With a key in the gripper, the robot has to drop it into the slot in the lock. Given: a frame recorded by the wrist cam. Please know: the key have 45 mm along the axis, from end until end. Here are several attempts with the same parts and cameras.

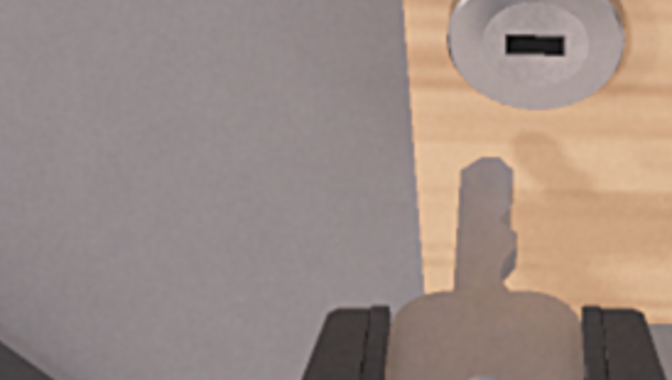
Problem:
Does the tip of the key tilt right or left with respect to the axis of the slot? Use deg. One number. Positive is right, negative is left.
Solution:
-2.1
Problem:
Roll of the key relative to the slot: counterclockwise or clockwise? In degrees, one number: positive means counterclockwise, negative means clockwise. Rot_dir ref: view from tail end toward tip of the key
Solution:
0.0
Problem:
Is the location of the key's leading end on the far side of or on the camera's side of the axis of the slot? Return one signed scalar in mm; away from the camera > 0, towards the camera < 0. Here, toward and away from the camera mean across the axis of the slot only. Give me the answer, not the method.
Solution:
9.4
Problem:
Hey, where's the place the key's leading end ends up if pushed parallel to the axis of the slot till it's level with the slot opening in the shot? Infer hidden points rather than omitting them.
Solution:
(495, 100)

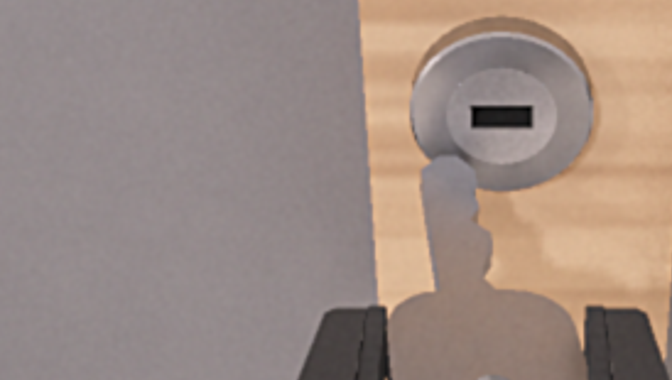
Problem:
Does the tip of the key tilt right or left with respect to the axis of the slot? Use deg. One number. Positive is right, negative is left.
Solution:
-8.2
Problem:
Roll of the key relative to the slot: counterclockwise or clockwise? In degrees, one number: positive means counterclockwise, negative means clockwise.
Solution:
-5.3
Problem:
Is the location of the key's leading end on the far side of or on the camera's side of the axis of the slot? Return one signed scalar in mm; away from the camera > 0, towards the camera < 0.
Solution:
6.6
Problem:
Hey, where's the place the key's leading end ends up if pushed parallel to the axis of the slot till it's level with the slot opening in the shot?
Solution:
(447, 162)

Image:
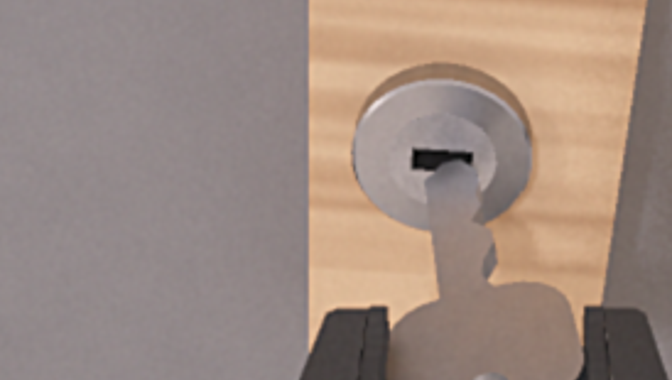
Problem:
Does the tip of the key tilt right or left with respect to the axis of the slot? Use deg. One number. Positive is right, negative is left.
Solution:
-7.0
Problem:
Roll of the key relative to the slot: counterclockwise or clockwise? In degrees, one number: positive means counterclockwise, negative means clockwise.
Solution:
15.5
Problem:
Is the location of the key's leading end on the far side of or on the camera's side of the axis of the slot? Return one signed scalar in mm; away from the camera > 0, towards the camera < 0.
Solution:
1.2
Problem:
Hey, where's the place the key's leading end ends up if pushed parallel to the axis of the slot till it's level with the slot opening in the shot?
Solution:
(453, 169)

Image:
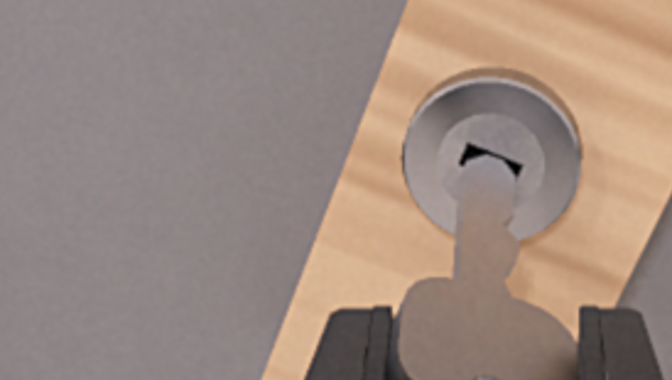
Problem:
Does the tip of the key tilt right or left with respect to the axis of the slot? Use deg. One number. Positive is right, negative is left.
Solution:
-5.9
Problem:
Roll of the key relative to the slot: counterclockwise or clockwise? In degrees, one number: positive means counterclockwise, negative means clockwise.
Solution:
-0.4
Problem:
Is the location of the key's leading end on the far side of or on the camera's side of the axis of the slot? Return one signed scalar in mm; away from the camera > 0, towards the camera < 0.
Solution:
0.1
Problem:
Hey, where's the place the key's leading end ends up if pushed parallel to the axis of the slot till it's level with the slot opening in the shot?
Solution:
(490, 165)
